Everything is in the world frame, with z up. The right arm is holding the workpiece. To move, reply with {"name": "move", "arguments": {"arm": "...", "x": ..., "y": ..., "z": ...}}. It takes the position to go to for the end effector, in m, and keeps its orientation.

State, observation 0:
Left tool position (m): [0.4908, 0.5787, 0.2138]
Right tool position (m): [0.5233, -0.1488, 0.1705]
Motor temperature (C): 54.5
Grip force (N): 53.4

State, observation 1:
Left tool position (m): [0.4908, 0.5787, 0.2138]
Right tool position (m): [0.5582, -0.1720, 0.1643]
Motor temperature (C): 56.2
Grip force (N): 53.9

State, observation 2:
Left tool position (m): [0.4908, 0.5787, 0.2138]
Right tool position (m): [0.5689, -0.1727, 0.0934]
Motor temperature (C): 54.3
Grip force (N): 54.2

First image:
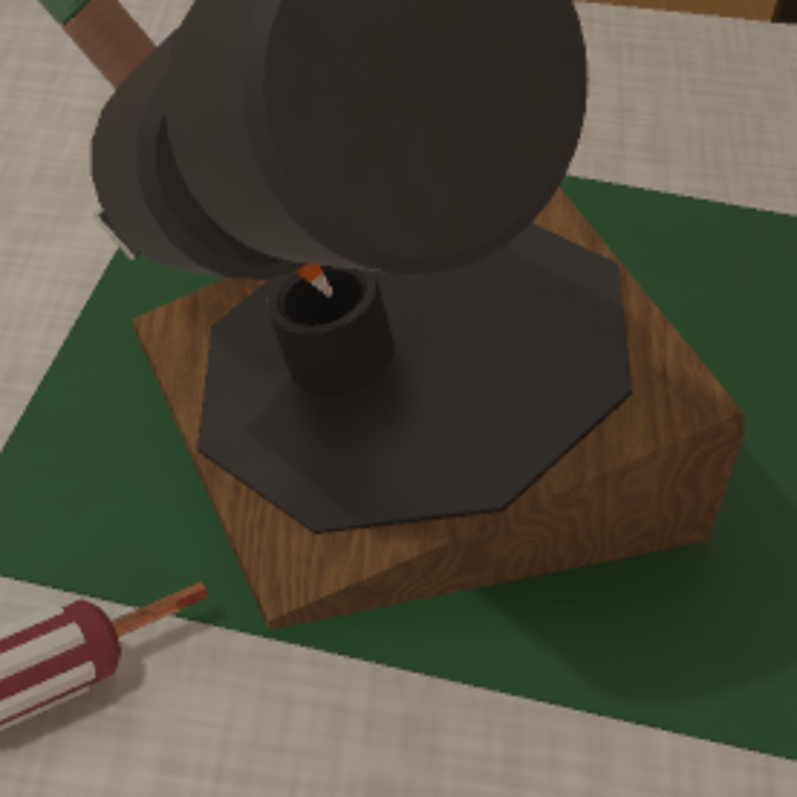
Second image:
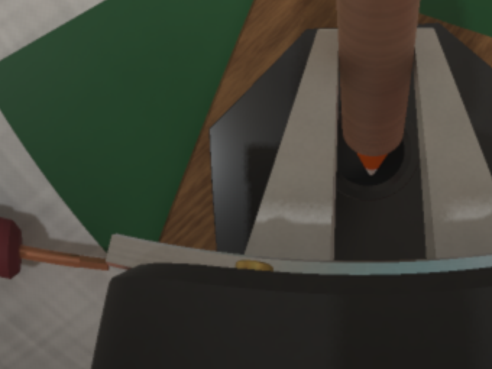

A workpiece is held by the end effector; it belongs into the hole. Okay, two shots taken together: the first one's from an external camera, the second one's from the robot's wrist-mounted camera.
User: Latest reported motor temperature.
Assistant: 54.3 C
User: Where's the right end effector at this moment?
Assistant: [0.5689, -0.1727, 0.0934]
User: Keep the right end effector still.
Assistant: {"name": "move", "arguments": {"arm": "right", "x": 0.5689, "y": -0.1727, "z": 0.0934}}
